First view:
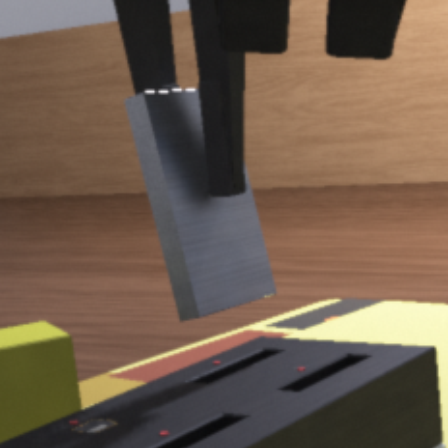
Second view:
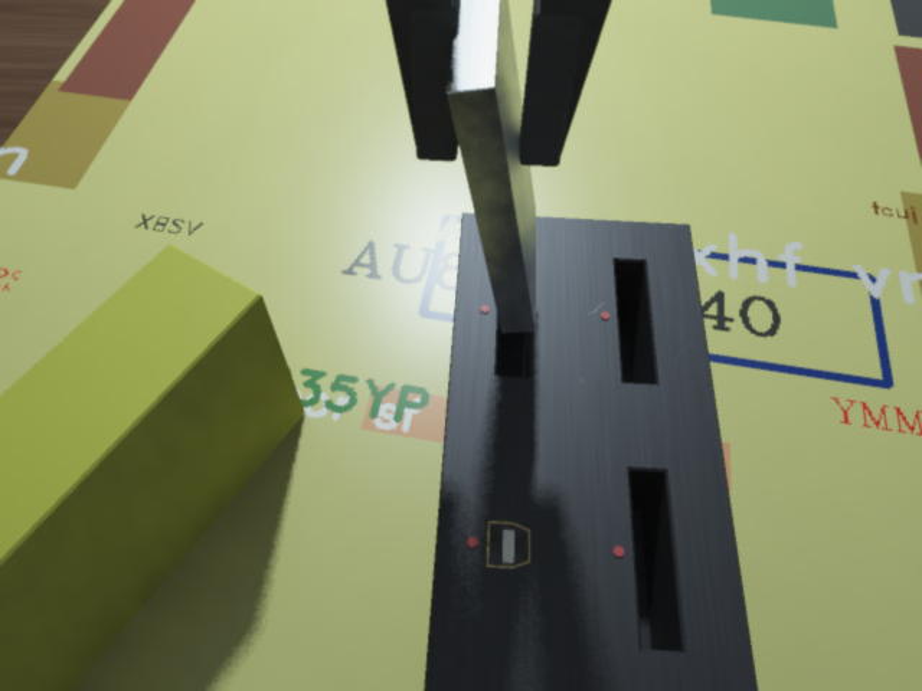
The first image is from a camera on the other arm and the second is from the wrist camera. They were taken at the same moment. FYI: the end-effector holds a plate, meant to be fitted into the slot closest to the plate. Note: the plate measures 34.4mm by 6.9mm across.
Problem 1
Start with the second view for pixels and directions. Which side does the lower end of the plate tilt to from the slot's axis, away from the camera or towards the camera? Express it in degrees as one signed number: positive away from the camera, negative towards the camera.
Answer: -1

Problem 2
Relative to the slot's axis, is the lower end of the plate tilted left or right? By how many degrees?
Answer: right, 11°

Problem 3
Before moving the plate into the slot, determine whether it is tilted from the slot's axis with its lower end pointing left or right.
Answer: right

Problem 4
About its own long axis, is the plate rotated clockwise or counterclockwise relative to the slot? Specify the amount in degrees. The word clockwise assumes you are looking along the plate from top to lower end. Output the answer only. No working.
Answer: 0°

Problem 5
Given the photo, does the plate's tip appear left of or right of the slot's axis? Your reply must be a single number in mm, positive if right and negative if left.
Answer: 0.0
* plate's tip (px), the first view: (230, 307)
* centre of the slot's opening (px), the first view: (236, 365)
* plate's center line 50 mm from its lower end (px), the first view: (184, 124)
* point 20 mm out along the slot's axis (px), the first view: (228, 293)
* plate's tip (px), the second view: (520, 268)
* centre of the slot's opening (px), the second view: (514, 311)
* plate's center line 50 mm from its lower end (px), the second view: (485, 68)
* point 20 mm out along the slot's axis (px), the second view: (521, 257)
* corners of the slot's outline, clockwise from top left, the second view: (501, 253), (530, 254), (529, 375), (496, 374)
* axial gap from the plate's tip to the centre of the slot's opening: 16.1 mm
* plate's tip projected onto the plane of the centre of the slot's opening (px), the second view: (514, 311)
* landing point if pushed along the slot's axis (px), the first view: (236, 365)
